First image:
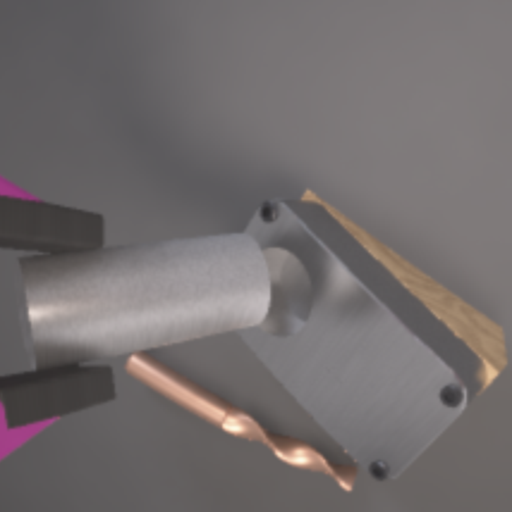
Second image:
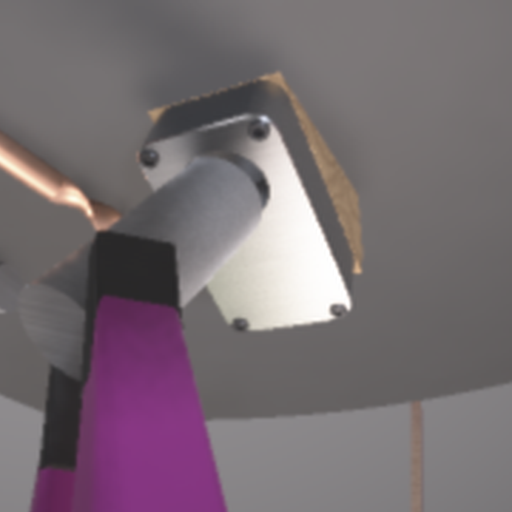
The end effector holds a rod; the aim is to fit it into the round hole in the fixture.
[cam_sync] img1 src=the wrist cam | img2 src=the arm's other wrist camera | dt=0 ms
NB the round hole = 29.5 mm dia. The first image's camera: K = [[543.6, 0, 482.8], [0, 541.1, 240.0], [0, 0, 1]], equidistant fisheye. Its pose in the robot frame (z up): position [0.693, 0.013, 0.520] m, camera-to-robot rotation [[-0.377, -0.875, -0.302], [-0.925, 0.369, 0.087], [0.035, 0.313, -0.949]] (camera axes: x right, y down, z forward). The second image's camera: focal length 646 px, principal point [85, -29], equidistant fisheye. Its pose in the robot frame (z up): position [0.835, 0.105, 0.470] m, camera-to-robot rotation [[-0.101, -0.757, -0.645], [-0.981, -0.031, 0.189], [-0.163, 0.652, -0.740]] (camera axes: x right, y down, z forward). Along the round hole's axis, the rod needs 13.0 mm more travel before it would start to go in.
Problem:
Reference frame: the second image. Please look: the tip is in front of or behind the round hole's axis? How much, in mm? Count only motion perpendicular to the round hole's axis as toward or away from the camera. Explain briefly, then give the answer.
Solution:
The second image: tip at [219, 200], round hole at [224, 188]
The first image: tip at [245, 279], round hole at [276, 292]
Let g be the gap along the axis, d the offset away from the second image's camera, and s the offset to the right in the second image
s ≈ -0.5 mm
In the second image it looks 3.7 mm out along the axis: 0.64 g + 0.77 d = 3.7
In the first image it looks -6.0 mm across the axis (down is positive): 1.0 d + 0.02 s = -6.0
Solving: g = 13.0 mm, d = -6.0 mm
=> in front, 6.0 mm

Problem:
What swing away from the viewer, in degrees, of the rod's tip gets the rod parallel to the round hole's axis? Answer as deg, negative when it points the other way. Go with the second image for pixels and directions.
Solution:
-1

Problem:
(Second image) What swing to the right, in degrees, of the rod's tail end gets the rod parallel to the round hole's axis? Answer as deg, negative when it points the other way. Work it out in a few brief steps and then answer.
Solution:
Tip at [219, 200]
50 mm back along its center line: [115, 292]
If it were straight, that would be at [173, 325]
The difference has a component of 66.0 px to the left
At about 4.11 px/mm, that's 66.0 / 4.11 = 16.1 mm
Its tail end leans asin(16.1 / 50) = 19° that way, so its tip points to the right
=> 19

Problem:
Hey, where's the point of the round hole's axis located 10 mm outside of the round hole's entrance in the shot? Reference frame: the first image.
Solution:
[256, 296]

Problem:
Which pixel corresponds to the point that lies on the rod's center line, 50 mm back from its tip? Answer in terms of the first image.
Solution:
[90, 304]

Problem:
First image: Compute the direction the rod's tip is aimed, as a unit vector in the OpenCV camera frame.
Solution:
[0.57, -0.09, 0.82]

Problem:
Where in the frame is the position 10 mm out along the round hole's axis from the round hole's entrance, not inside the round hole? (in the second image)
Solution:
[218, 208]

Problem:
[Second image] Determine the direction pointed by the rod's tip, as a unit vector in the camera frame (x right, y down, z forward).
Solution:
[0.65, -0.21, 0.73]

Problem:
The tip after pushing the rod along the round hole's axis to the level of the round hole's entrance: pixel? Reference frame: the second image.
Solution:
[228, 174]

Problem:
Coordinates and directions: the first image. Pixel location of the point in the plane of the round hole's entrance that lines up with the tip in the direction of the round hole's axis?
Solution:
[271, 274]
